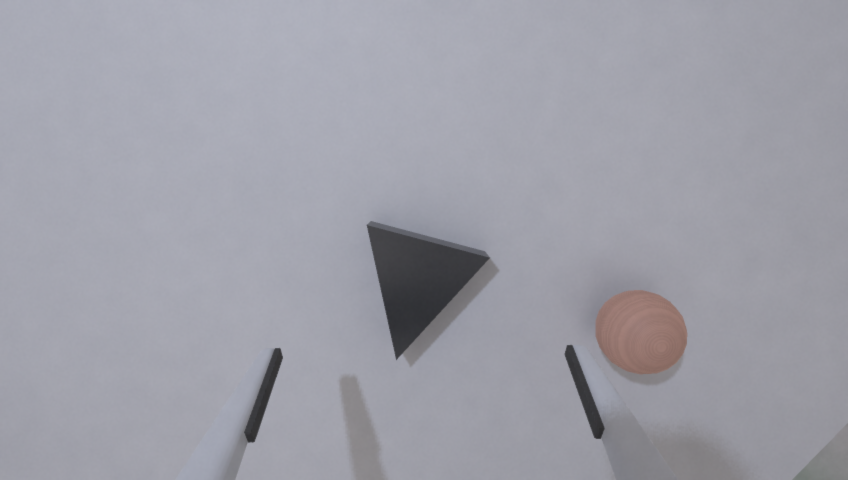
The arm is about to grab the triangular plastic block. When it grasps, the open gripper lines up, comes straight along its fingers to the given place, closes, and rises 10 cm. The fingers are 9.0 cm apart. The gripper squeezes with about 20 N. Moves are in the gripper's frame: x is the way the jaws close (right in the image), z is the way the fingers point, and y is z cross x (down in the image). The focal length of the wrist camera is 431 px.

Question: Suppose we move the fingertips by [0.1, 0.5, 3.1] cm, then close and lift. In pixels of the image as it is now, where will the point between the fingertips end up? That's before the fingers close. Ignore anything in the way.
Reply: [425, 297]

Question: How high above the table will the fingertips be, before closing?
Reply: 1.5 cm

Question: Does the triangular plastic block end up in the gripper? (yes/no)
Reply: no
